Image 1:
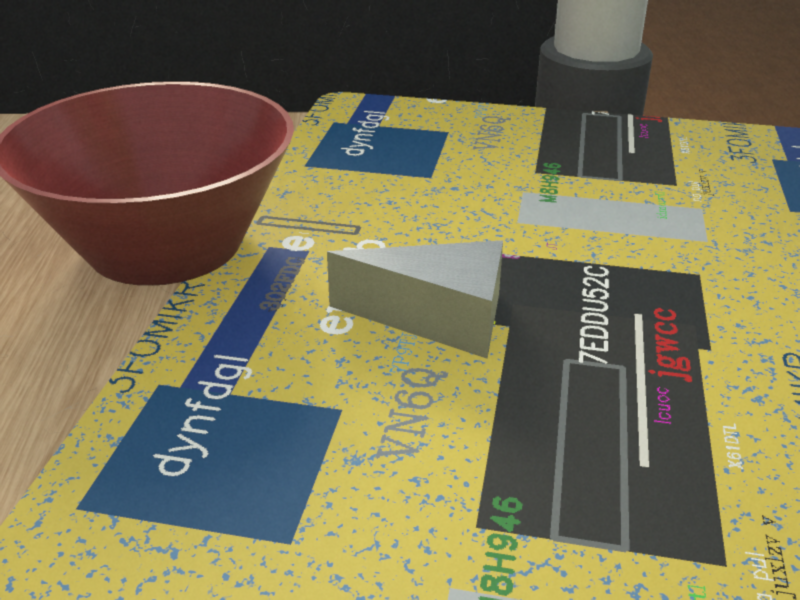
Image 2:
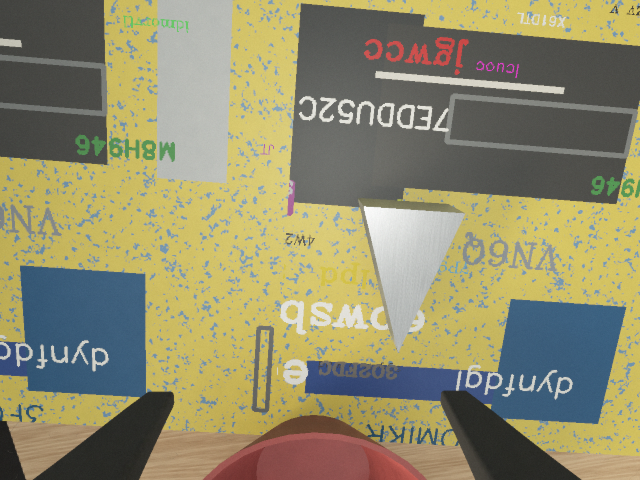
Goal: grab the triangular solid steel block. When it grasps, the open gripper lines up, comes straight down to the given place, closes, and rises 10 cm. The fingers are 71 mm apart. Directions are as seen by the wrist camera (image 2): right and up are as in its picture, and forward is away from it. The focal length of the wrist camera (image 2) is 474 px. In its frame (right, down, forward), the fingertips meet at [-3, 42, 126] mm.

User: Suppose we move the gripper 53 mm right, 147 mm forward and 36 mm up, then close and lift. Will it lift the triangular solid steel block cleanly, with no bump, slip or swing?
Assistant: Yes

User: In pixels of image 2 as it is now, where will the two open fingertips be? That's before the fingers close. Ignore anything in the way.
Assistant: [345, 251] and [468, 251]

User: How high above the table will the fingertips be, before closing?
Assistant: 16 mm
